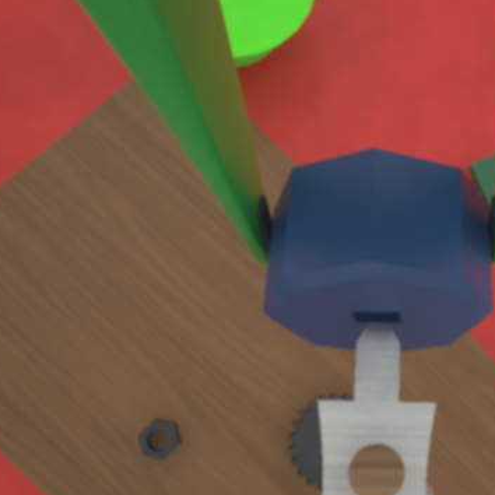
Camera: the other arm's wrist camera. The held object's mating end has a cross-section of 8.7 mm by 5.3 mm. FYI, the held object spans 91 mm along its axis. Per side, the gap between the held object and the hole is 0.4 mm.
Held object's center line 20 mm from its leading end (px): x=375, y=422

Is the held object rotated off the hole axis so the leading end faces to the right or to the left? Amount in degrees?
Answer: 0°

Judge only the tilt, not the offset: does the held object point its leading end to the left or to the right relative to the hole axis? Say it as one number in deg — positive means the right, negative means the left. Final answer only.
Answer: 0
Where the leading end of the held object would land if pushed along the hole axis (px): x=378, y=322
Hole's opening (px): x=377, y=318
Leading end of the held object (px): x=378, y=324
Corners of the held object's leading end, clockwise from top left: x=368, y=322, x=388, y=322, x=388, y=325, x=368, y=325
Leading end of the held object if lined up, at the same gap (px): x=376, y=319
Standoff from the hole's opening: 0.3 mm

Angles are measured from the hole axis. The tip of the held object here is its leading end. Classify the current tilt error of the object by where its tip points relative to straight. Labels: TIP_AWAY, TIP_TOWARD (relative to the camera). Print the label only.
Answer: TIP_TOWARD

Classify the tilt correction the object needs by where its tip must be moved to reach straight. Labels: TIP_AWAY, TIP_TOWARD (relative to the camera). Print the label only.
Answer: TIP_AWAY

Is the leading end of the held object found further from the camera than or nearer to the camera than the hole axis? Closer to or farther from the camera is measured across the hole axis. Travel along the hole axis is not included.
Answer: Further

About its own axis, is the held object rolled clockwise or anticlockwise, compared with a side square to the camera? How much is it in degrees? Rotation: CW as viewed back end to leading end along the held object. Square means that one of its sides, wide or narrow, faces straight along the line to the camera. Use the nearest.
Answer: 2° clockwise
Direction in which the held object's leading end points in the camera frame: [0.01, -0.95, 0.33]
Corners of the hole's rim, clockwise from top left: x=352, y=312, x=399, y=312, x=400, y=323, x=355, y=323
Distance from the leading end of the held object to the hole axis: 2.6 mm
